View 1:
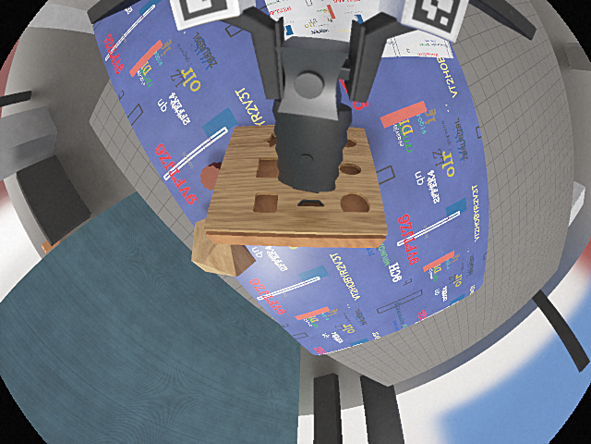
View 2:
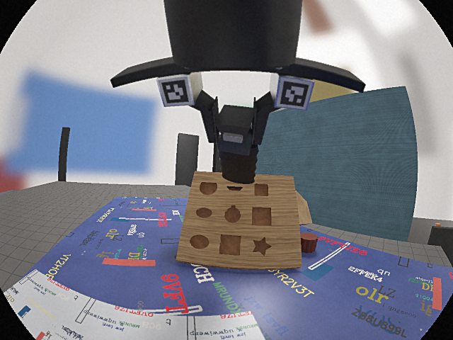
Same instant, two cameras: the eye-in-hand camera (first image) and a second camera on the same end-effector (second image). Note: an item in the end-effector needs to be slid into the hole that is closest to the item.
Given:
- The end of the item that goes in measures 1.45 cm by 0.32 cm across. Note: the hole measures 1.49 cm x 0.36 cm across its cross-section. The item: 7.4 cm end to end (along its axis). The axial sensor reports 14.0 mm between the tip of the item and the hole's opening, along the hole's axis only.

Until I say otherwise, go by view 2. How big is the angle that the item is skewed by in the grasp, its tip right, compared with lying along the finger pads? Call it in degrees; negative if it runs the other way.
2
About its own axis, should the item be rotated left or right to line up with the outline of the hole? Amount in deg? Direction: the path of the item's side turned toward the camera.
11° right
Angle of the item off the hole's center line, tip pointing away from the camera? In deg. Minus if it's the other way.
2
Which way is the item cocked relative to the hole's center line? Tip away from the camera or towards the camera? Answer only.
Away
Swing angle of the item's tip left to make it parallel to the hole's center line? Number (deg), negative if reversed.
2
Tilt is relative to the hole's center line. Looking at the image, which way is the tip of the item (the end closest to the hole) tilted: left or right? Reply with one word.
right
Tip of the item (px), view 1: [305, 189]
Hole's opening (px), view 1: [310, 203]
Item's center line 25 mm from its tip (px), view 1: [308, 154]
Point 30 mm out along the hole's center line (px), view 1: [313, 169]
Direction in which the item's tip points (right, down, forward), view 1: [-0.02, 0.48, 0.88]
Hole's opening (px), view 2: [234, 188]
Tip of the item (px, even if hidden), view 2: [238, 181]
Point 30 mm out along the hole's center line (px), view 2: [234, 170]
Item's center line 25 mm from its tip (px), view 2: [237, 165]
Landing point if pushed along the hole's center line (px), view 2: [237, 188]
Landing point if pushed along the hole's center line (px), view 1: [305, 202]
